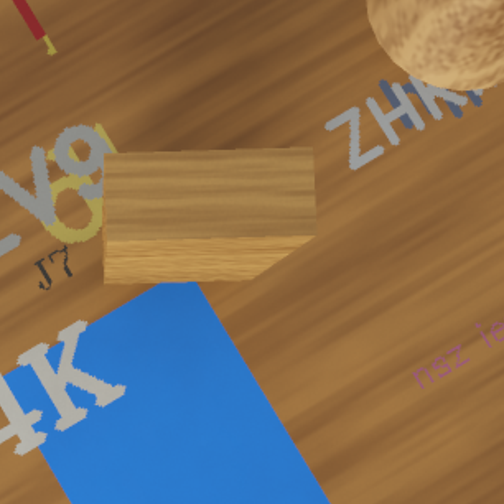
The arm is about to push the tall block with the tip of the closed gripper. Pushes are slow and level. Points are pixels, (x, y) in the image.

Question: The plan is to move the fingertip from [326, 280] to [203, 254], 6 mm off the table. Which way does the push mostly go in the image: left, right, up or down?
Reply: left

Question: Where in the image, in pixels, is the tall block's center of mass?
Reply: [190, 227]

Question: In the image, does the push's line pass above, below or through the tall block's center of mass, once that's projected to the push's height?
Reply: Through it

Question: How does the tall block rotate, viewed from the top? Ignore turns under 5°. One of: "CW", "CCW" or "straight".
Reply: straight
